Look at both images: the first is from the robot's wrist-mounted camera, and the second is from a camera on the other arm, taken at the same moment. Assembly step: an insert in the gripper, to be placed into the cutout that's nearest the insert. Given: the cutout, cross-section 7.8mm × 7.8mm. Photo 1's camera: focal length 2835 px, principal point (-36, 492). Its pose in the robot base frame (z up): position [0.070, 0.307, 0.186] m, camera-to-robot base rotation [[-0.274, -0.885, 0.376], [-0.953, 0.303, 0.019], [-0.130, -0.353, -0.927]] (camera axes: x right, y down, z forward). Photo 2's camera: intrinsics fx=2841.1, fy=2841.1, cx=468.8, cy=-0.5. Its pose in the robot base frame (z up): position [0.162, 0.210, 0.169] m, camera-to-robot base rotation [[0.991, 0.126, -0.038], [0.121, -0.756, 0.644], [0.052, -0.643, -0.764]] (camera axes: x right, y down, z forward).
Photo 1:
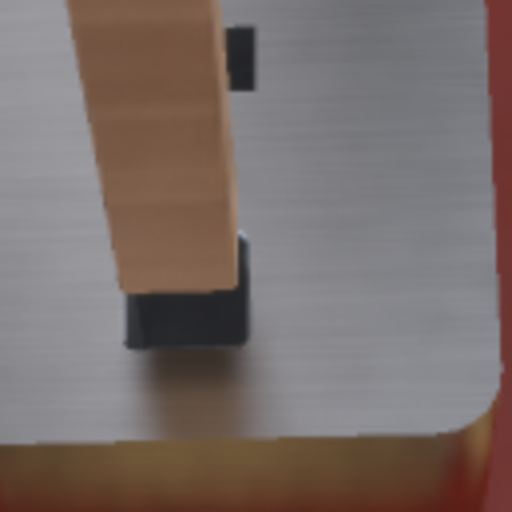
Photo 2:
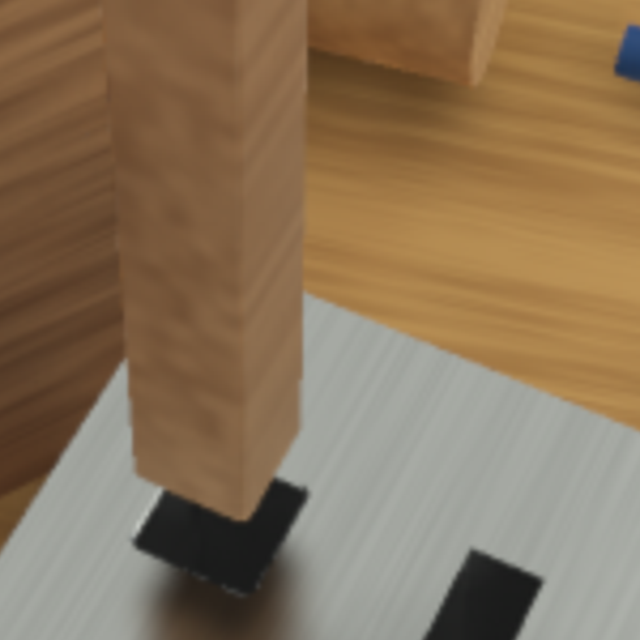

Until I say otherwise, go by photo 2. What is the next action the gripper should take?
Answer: It's lined up and straight, so guide it straight in.
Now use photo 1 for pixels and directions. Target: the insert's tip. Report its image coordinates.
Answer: (178, 240)
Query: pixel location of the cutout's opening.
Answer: (185, 289)
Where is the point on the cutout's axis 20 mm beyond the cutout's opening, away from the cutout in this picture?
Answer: (165, 142)
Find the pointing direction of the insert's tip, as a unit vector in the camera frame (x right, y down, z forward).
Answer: [0.13, 0.35, 0.93]
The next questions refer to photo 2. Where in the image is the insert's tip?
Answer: (218, 451)
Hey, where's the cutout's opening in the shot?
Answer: (220, 516)
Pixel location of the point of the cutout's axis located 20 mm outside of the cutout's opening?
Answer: (215, 327)
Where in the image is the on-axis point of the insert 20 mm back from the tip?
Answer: (212, 249)
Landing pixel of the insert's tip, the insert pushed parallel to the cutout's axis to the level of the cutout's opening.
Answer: (220, 515)
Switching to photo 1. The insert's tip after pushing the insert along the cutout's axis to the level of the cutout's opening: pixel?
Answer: (185, 289)
